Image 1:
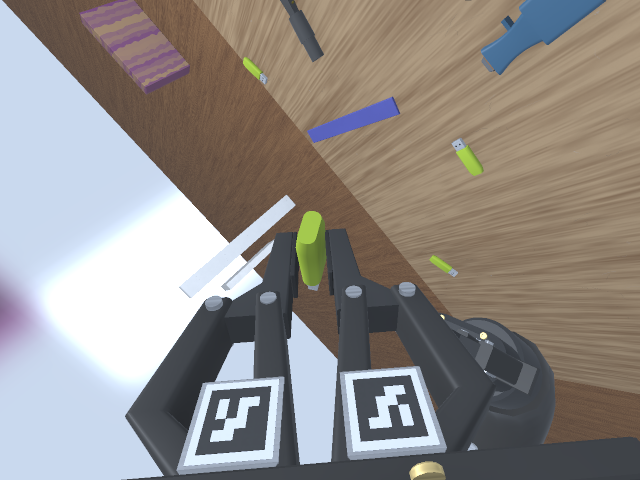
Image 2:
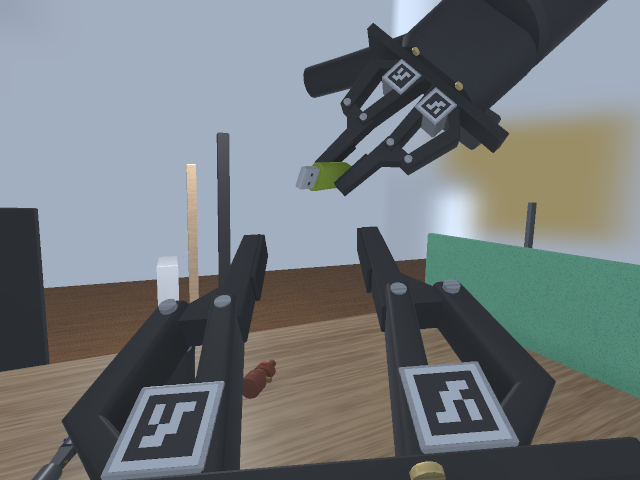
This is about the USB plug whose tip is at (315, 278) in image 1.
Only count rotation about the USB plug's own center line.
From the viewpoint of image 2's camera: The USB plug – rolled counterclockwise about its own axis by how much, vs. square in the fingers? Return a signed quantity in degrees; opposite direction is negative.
17
